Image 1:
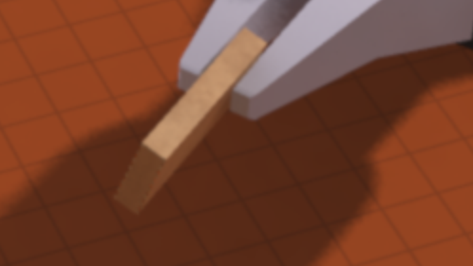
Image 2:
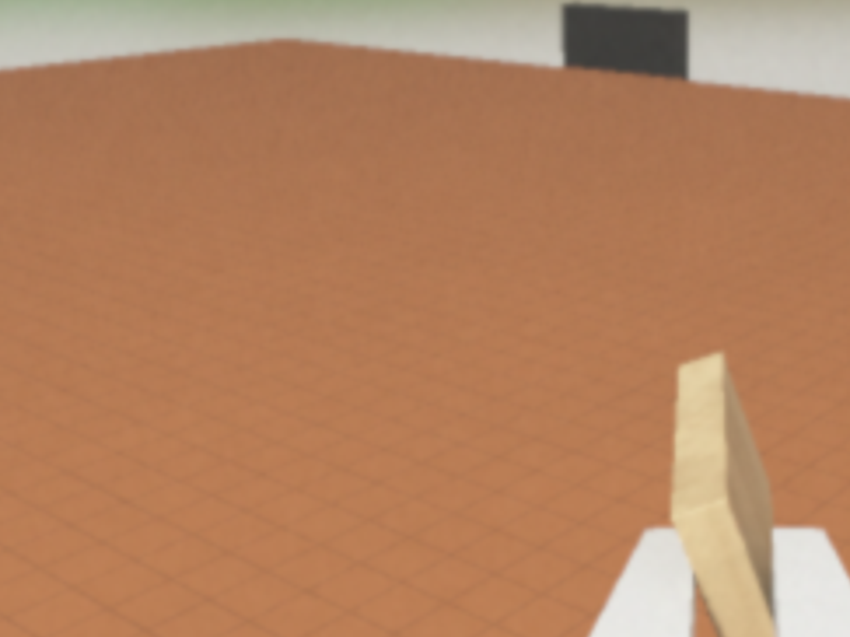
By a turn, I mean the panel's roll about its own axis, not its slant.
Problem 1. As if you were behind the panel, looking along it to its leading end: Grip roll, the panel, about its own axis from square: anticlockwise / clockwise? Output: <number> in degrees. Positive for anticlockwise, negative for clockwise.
19
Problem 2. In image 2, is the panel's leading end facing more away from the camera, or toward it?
Away
